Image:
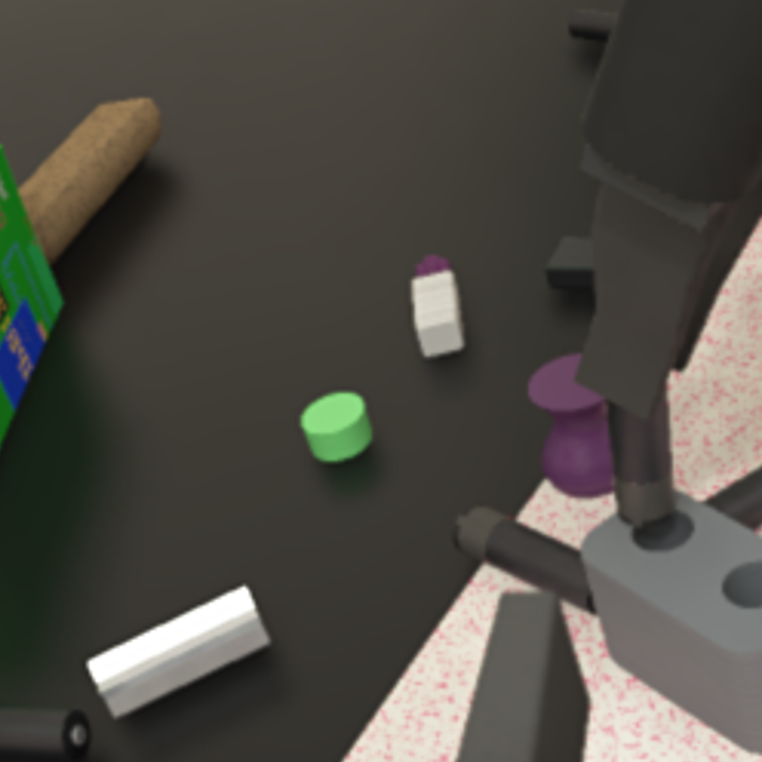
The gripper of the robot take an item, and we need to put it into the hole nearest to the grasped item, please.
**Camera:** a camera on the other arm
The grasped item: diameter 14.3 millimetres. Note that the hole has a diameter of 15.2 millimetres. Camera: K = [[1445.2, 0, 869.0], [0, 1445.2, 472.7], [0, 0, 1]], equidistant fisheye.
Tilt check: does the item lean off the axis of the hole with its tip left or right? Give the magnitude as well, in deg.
Left, 5.6°
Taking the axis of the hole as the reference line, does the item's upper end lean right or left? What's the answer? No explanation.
Right
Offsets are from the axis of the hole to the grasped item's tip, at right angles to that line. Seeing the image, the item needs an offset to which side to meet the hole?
The right
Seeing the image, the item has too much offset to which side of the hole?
The left
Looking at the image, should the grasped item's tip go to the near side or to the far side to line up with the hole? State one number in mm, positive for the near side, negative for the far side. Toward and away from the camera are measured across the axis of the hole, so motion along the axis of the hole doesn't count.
4.6
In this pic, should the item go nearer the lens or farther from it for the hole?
Nearer
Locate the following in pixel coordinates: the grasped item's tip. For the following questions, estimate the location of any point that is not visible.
(646, 509)
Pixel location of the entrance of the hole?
(662, 530)
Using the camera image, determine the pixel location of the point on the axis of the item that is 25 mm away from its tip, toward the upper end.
(639, 424)
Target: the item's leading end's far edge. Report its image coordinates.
(642, 492)
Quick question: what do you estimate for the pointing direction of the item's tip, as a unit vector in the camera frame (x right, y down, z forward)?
[-0.03, 0.80, 0.60]
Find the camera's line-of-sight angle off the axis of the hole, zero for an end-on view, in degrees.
48.6°
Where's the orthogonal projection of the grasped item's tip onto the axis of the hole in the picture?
(660, 519)
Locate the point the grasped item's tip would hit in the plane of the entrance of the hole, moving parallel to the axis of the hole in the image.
(648, 520)
